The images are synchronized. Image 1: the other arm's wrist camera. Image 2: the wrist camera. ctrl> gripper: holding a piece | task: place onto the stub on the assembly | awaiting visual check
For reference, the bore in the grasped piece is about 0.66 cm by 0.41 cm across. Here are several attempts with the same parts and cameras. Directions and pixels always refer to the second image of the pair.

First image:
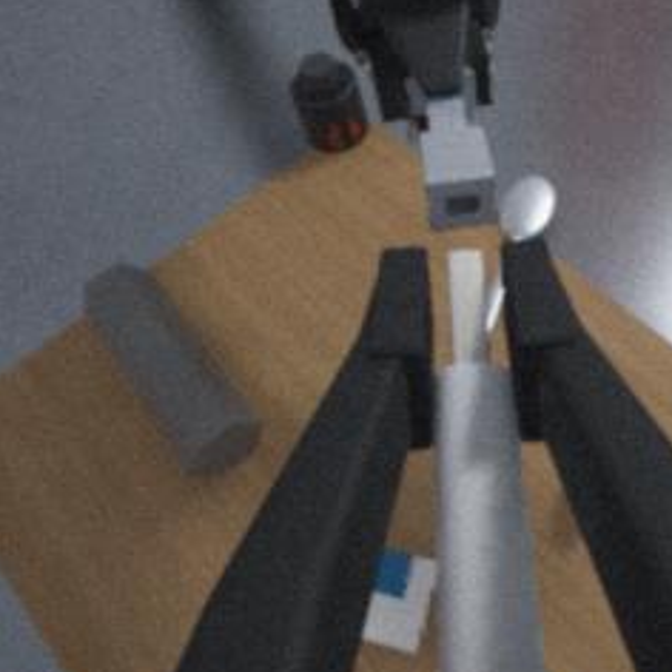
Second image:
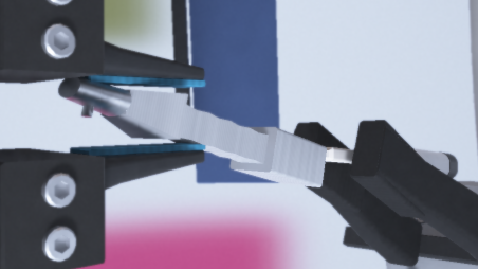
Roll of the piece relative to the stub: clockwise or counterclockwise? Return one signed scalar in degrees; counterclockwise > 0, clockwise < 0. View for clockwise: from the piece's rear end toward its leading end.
-2

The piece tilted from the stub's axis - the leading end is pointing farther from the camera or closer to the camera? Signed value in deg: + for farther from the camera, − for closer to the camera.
-4

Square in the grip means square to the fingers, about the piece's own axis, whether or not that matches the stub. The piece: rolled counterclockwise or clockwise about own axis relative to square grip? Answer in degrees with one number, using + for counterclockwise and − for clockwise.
1

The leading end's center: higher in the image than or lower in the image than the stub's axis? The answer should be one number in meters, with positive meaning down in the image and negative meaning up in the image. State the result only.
0.004

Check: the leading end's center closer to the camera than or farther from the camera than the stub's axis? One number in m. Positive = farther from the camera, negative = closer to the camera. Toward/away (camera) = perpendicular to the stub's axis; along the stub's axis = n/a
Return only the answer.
-0.001

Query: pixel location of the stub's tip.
(321, 153)

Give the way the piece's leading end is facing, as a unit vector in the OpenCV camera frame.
[0.73, 0.25, 0.64]

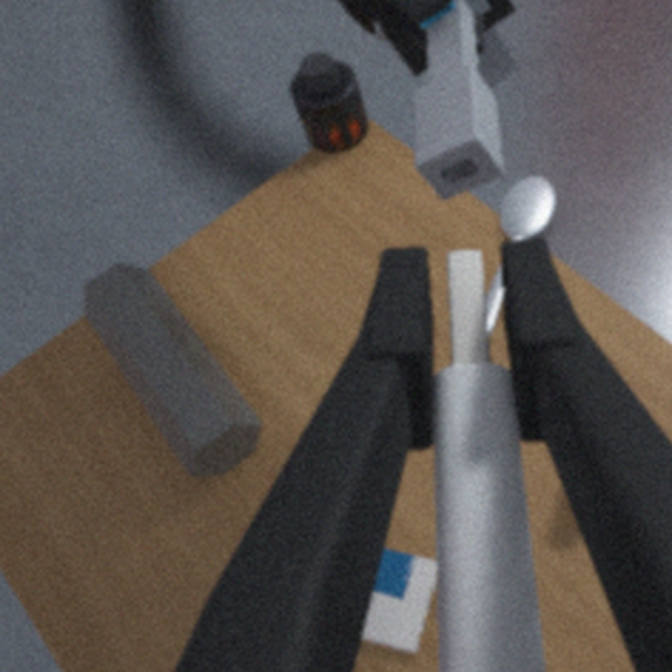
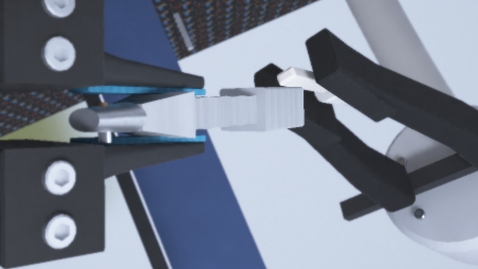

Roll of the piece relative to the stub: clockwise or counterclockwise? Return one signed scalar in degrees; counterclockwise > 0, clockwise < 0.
-27

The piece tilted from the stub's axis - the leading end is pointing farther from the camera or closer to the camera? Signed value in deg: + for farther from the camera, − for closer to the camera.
4

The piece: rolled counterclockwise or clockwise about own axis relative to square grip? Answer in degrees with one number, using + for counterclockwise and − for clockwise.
0

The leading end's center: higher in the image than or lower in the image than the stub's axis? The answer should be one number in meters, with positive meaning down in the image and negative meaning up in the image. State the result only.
0.009

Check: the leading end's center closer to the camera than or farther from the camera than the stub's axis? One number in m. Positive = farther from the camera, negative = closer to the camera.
-0.007

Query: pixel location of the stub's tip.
(284, 75)

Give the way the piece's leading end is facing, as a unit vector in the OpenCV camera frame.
[0.61, -0.04, 0.79]
